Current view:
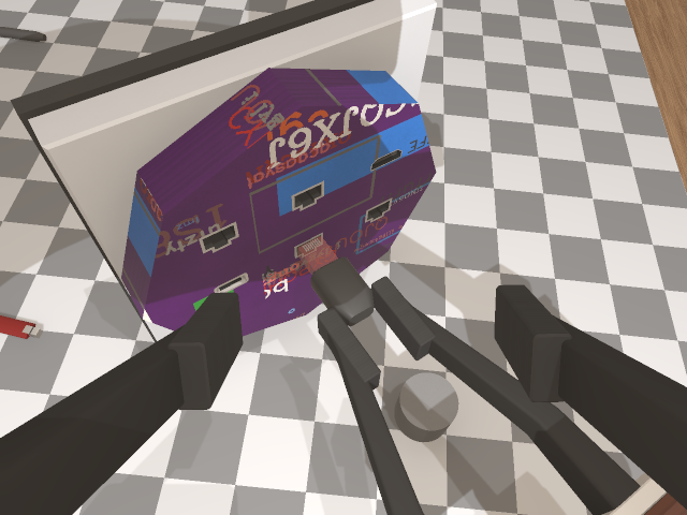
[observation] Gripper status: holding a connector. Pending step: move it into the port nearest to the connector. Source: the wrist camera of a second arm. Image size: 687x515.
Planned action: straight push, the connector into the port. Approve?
Yes. It's lined up and straight, so push it straight in.

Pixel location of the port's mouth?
(308, 245)

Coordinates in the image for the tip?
(309, 245)

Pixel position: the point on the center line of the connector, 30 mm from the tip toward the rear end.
(348, 298)

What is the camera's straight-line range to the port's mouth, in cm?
23.3 cm

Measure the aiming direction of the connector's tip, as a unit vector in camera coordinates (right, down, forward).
[-0.56, -0.72, 0.42]

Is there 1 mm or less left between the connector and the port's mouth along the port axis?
Yes

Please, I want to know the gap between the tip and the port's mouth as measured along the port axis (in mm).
0.2 mm

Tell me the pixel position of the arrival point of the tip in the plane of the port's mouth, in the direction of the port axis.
(309, 245)

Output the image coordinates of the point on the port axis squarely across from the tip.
(309, 245)
